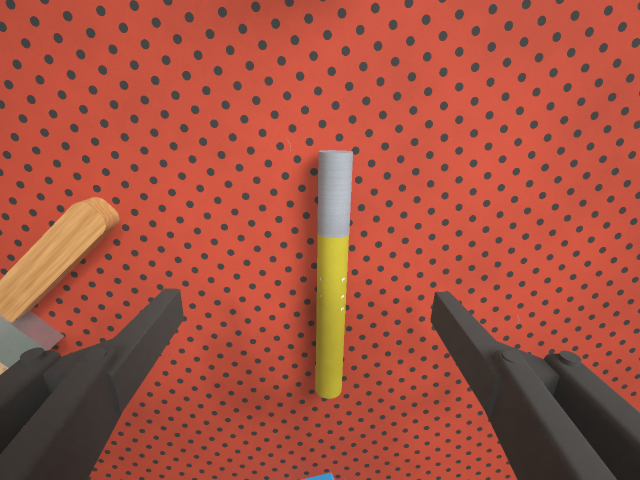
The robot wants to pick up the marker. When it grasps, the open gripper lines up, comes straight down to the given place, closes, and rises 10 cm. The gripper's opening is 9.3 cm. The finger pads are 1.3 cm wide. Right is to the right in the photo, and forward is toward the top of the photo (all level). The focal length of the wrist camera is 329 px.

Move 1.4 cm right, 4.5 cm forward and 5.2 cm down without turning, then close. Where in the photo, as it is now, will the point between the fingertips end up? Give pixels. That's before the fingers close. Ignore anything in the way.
(337, 165)

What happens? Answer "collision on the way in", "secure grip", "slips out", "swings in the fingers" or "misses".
secure grip

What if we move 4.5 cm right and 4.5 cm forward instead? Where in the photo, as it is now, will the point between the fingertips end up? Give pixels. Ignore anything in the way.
(444, 184)

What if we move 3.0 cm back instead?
(309, 370)

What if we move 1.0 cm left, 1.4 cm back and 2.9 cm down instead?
(287, 300)

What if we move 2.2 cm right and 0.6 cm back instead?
(367, 317)

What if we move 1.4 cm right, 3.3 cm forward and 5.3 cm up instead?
(377, 300)

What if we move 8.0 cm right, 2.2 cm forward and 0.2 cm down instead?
(529, 245)

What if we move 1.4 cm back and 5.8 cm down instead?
(309, 273)
